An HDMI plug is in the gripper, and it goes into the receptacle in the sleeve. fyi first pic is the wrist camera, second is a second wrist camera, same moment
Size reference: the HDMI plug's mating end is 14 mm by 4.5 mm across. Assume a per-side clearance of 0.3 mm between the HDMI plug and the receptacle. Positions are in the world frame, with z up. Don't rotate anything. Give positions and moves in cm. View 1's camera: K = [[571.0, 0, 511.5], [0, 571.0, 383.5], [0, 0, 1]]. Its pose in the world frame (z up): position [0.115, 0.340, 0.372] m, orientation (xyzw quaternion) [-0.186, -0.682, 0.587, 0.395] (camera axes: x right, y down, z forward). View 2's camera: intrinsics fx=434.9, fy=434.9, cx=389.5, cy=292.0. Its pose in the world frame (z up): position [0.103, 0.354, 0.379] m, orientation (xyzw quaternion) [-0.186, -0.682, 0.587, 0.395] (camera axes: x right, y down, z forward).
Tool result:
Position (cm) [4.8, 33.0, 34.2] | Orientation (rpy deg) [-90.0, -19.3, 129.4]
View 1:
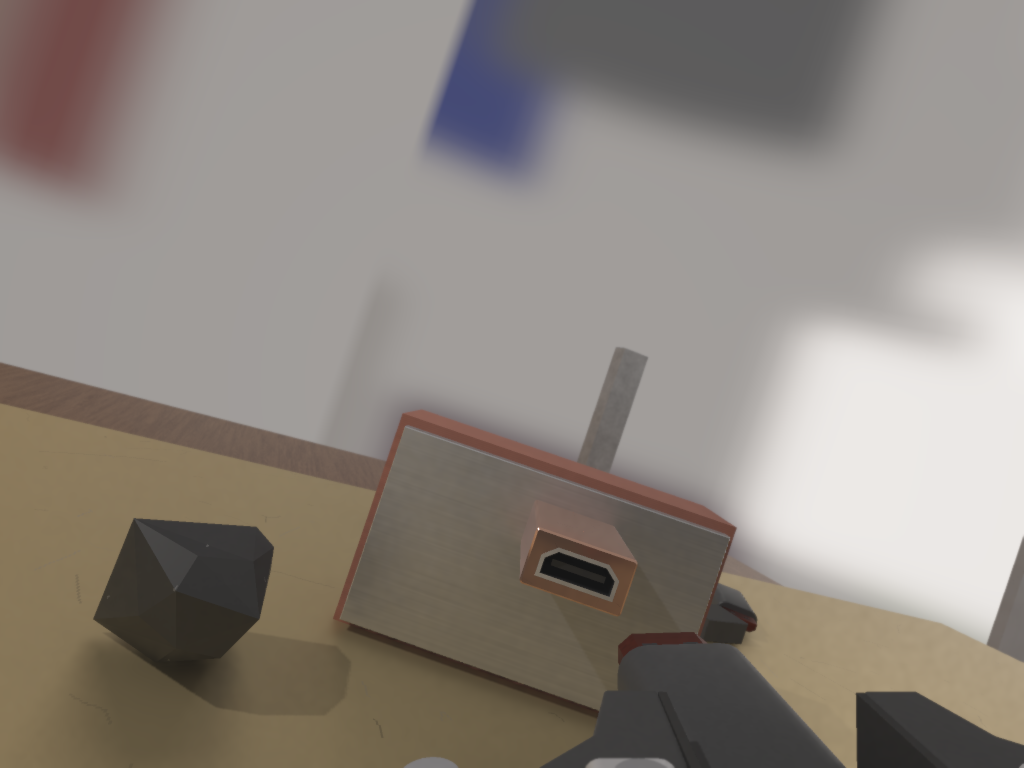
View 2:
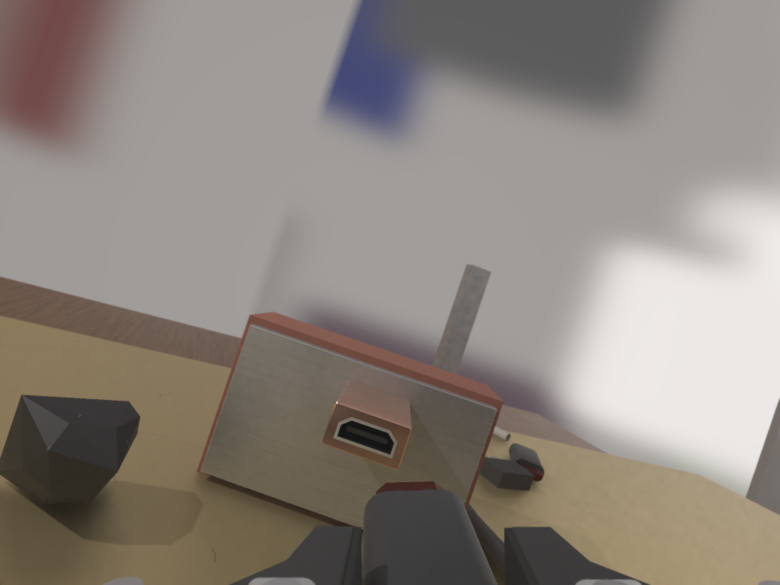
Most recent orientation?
[-90.0, -19.3, 129.4]
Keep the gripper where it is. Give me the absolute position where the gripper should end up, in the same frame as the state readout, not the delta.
[4.8, 33.0, 34.2]
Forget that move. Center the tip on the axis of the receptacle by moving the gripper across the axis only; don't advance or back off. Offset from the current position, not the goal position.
[0.7, -0.9, 0.0]
